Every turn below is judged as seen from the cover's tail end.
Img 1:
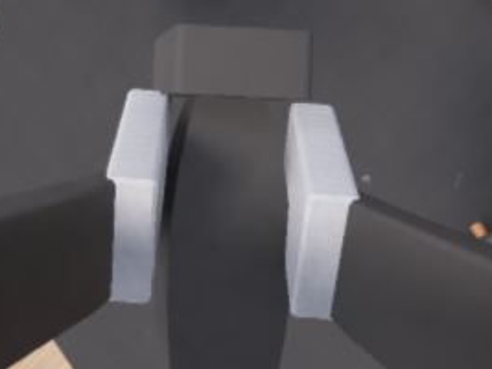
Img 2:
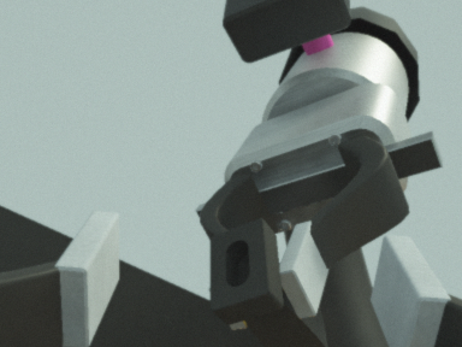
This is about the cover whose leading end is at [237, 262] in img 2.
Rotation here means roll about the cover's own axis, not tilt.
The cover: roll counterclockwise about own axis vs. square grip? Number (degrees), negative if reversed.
-8
